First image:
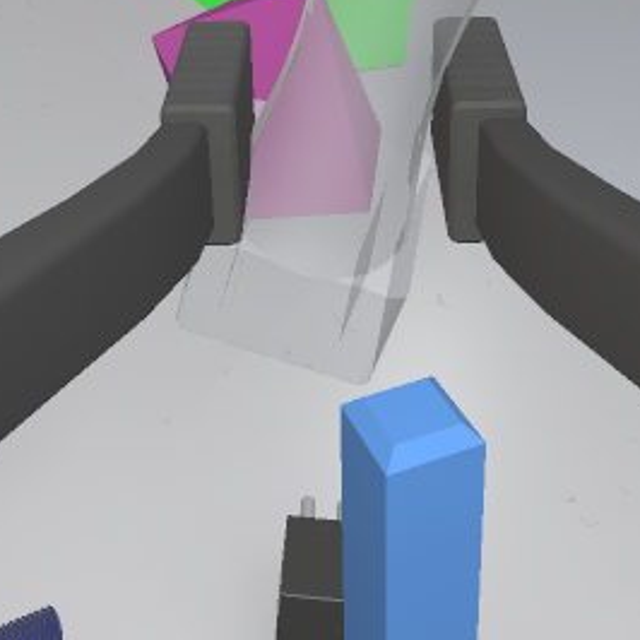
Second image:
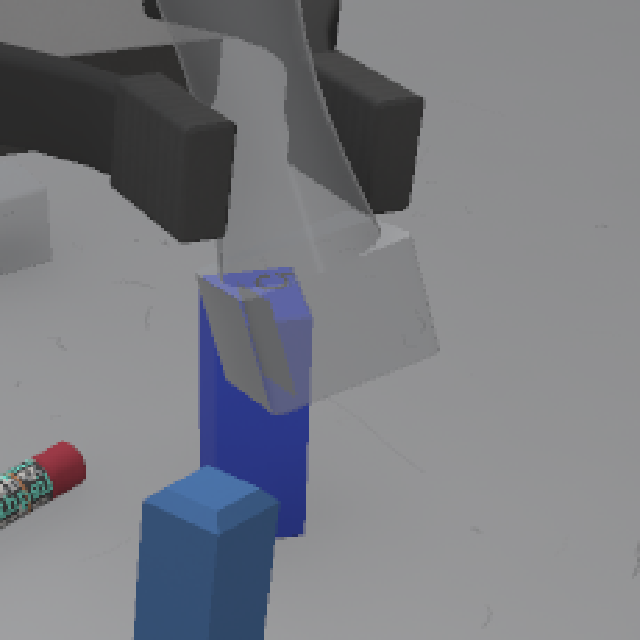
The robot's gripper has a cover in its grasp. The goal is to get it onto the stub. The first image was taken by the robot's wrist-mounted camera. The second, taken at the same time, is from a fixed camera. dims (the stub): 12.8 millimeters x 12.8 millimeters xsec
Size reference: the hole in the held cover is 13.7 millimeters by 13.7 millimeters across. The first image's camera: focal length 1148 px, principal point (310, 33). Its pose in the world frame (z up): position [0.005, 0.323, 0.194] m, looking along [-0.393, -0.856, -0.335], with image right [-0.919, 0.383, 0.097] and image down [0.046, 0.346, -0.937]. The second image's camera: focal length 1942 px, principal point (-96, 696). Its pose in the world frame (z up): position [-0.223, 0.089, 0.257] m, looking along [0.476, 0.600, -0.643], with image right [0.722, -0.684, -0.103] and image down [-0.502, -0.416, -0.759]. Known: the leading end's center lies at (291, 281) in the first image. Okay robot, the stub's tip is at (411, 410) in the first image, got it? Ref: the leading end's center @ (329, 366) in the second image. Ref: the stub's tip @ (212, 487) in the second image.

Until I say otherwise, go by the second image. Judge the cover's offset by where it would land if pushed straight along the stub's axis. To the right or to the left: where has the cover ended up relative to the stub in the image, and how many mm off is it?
To the right, 13.2 mm
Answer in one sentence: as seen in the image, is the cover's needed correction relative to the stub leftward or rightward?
Its needed correction is leftward.
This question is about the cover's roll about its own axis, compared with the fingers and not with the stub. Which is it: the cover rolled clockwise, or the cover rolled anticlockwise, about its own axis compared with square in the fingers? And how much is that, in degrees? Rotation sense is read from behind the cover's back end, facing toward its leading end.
clockwise, 11°
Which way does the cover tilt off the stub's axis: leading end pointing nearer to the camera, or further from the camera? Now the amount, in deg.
nearer, 6°
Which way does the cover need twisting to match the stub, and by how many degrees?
Counterclockwise, 33°
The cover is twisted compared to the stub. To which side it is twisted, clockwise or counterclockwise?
Clockwise
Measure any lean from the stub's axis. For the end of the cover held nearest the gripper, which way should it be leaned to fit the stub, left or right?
right
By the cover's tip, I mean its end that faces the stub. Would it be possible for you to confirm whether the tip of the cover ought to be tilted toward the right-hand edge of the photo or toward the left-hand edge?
It ought to be tilted toward the left-hand edge.
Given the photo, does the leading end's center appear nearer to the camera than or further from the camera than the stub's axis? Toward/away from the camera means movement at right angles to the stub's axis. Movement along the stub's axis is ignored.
further
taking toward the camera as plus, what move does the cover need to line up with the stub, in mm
+4.9 mm
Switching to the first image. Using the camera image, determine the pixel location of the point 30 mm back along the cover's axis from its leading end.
(356, 92)
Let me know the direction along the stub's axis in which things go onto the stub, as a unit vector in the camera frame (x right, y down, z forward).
[0.02, 0.92, 0.38]
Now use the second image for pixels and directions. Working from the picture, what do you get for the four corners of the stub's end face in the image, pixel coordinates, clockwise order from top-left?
(165, 487), (208, 465), (260, 488), (217, 511)
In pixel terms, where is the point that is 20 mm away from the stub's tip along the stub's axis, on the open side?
(225, 348)
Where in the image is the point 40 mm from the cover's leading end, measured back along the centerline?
(245, 59)
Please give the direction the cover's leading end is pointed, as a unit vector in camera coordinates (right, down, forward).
[0.34, 0.86, 0.39]
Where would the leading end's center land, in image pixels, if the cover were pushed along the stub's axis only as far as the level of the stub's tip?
(314, 479)
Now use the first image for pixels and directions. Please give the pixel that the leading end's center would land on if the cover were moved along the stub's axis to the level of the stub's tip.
(295, 395)
